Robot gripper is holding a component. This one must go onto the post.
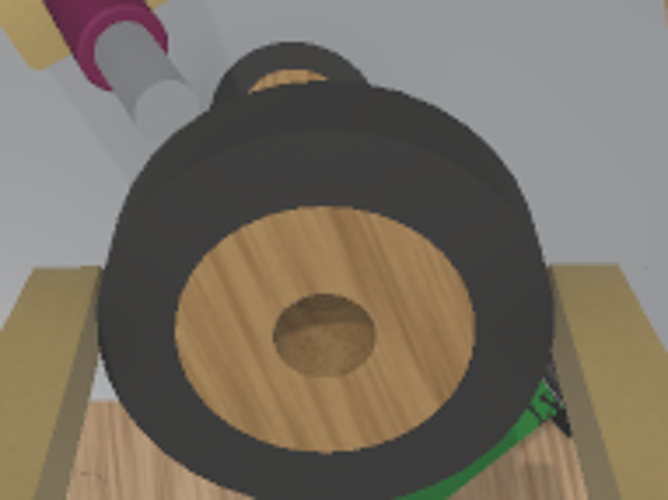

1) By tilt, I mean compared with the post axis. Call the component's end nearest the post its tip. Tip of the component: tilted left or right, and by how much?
Right by 22°
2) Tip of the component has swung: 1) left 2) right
2
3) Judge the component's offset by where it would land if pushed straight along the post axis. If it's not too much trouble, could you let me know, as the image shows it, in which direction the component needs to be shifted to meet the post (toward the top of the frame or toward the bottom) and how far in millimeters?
Toward the bottom of the frame, 1.5 mm
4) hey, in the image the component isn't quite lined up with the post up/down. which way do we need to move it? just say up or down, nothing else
down
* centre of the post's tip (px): [167, 112]
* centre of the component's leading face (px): [324, 272]
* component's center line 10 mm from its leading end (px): [324, 326]
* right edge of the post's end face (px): [199, 106]
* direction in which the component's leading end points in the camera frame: [0.02, -0.53, 0.85]
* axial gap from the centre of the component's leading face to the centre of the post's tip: 45.9 mm
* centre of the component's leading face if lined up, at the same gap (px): [291, 290]
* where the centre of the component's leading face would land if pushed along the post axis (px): [192, 97]
